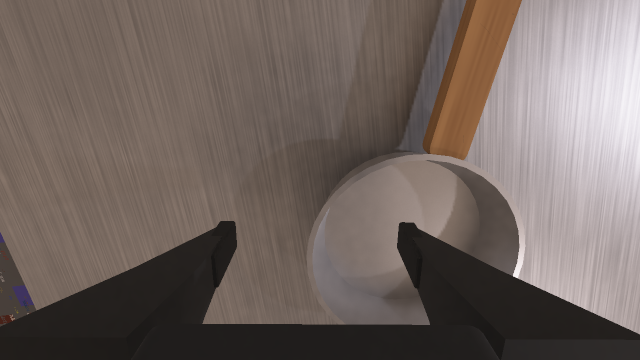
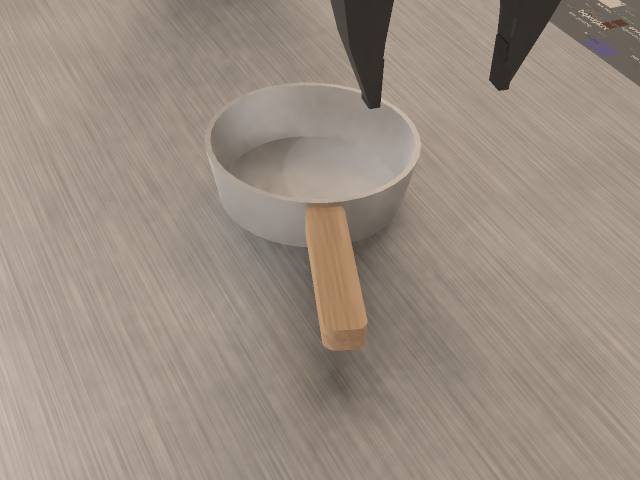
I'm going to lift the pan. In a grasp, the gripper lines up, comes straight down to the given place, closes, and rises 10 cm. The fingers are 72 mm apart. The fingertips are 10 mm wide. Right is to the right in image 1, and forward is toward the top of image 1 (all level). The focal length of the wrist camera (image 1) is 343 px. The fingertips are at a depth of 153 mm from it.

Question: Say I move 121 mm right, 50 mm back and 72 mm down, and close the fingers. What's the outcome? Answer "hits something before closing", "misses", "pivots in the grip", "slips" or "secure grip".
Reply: pivots in the grip
